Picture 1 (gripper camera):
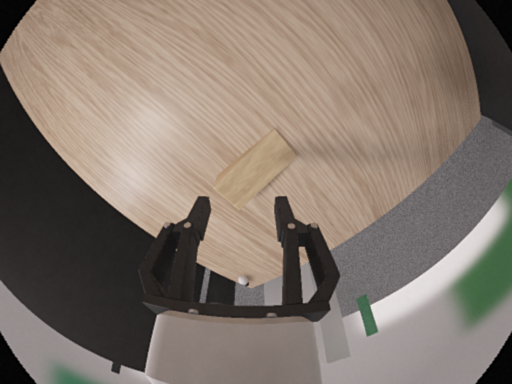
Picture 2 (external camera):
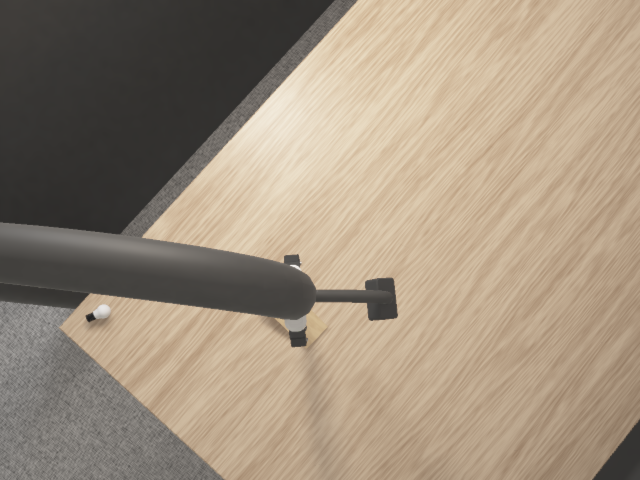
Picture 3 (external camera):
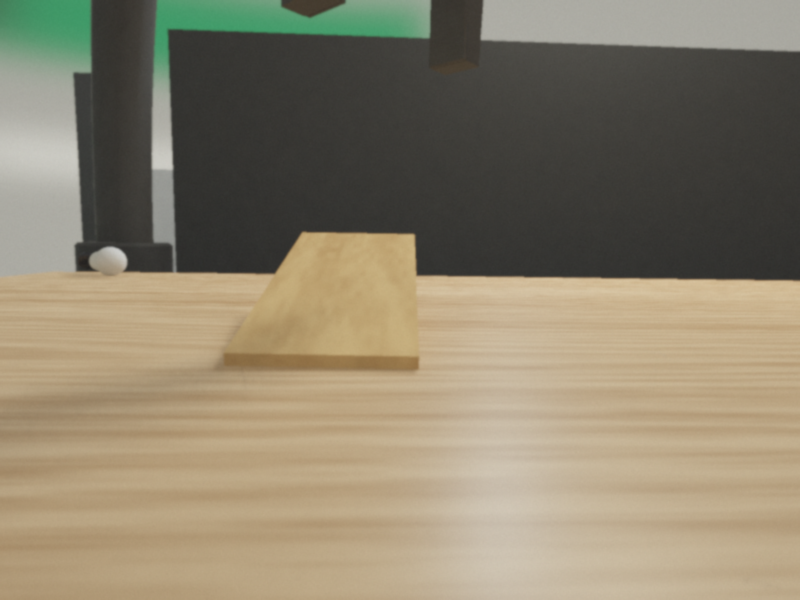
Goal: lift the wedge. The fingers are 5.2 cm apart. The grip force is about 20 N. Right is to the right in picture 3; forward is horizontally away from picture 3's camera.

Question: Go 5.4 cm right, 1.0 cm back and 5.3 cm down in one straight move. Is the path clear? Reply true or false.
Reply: true
